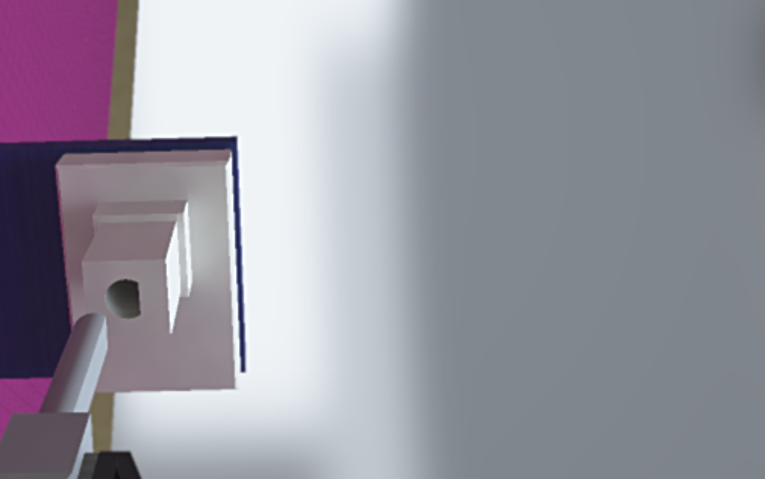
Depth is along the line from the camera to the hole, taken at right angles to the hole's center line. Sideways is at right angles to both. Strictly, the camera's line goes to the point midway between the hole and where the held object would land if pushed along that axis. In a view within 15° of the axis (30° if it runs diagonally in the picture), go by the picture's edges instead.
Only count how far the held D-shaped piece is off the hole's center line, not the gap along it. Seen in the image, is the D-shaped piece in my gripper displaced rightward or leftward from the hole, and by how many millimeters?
Leftward, 4.2 mm
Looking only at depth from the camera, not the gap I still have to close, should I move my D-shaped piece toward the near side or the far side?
Toward the near side.
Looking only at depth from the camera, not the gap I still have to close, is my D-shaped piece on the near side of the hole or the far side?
It's on the far side.
